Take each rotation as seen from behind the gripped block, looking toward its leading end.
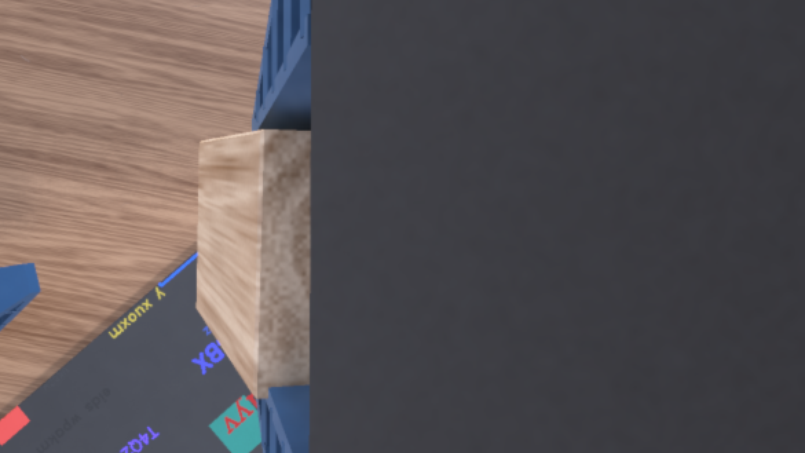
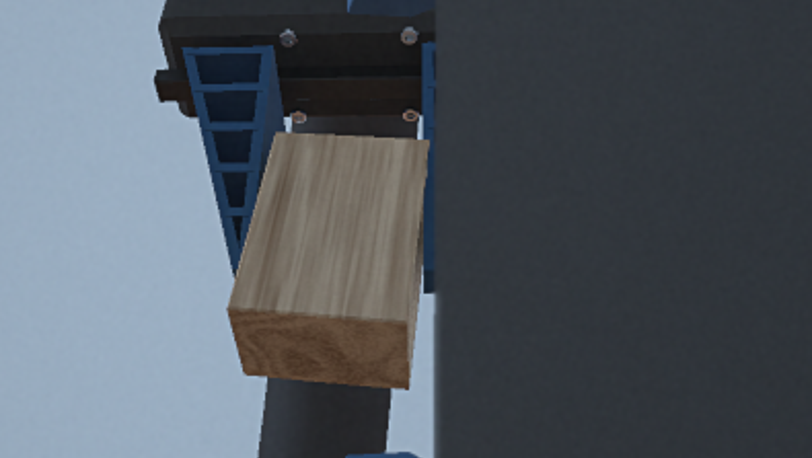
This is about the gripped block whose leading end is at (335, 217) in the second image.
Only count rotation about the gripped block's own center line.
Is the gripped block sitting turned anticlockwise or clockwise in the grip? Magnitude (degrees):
anticlockwise, 5°
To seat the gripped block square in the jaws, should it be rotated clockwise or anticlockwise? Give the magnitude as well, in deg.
clockwise, 5°
